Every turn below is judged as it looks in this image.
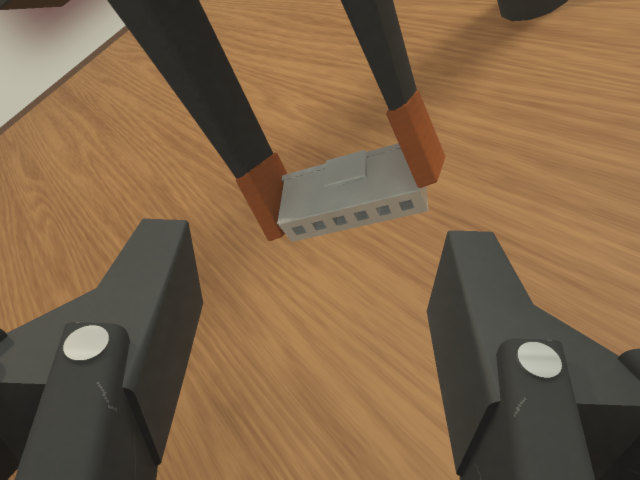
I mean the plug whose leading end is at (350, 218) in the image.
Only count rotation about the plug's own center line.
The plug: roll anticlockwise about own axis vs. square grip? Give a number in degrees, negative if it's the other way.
-8

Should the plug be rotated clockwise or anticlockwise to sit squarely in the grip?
Anticlockwise
